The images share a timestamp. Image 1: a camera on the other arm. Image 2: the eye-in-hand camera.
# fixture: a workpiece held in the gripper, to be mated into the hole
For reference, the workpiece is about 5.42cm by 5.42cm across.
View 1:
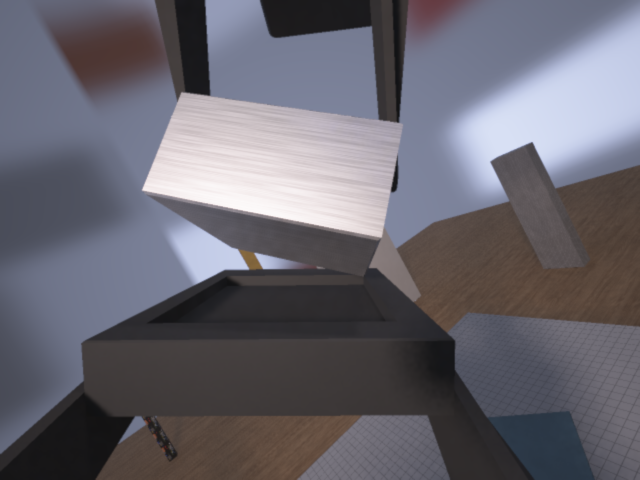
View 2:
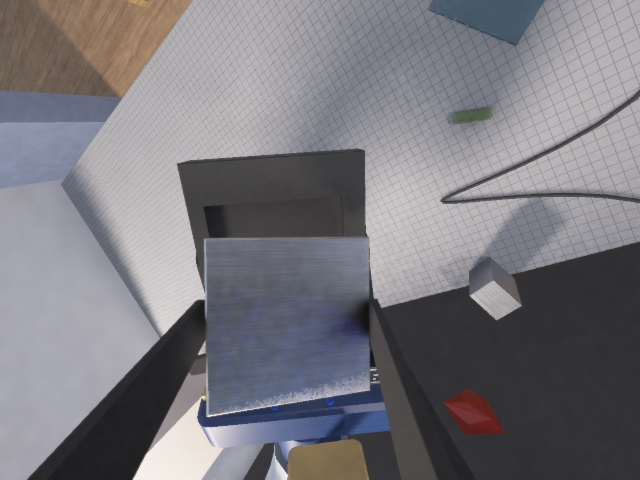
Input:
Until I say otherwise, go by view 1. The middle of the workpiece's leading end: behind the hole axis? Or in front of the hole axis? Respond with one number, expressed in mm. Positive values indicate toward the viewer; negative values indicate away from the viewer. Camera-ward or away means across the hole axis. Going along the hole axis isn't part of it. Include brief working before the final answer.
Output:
View 1: leading end at (281, 245), hole at (286, 291)
View 2: leading end at (281, 302), hole at (281, 265)
Let g be the gap along the axis, d the offset away from view 1's camera, and s the offset to the right in view 1
s ≈ -1.4 mm
In view 1 it looks 13.8 mm out along the axis: 0.97 g + 0.24 d = 13.8
In view 2 it looks 15.3 mm out along the axis: 0.42 g - 0.85 d - 0.33 s = 15.3
Solving: g = 16.5 mm, d = -9.3 mm
So: 9.3
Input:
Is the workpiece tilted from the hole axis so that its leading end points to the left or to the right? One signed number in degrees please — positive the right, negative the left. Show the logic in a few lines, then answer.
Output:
Leading end at (281, 245)
20 mm back along its center line: (297, 185)
If it were straight, that would be at (279, 178)
The difference has a component of 18.0 px to the right
At about 3.29 px/mm, that's 18.0 / 3.29 = 5.5 mm
Its tail end leans asin(5.5 / 20) = 16° that way, so its leading end points to the left
So: -16
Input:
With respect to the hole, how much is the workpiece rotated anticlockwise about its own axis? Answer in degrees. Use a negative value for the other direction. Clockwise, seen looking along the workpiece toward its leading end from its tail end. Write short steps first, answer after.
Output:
Across its leading end, its midline runs from (200, 228) to (368, 263)
Matched to the hole, that would run from (196, 225) to (367, 265)
So it's rolled about 6° clockwise
So: -6
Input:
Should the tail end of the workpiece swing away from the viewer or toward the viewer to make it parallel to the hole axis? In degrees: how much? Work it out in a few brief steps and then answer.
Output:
If it were straight, the workpiece would be seen about 85° from end-on
It's seen about 101° from end-on
Its tail end leans 101 - 85 = 16° away from the viewer, so its leading end points toward the viewer
So: 16° toward
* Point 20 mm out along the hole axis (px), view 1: (285, 232)
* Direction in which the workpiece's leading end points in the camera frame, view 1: [-0.23, 0.95, -0.23]
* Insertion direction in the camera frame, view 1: [0.01, 1.00, 0.07]
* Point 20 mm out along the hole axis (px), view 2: (278, 286)
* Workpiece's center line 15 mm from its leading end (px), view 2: (287, 311)
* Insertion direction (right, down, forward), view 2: [-0.06, -0.34, 0.94]
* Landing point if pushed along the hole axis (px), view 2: (283, 283)
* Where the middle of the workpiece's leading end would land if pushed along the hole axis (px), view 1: (282, 299)
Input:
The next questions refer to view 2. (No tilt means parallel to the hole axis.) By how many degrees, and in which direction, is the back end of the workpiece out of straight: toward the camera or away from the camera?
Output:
20°, toward the camera
